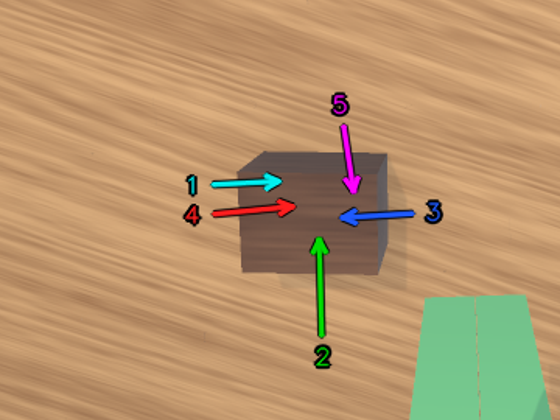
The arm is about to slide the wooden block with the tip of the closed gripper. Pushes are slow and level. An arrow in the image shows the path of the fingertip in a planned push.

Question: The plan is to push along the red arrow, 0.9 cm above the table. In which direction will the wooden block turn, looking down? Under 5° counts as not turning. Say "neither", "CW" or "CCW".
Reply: neither
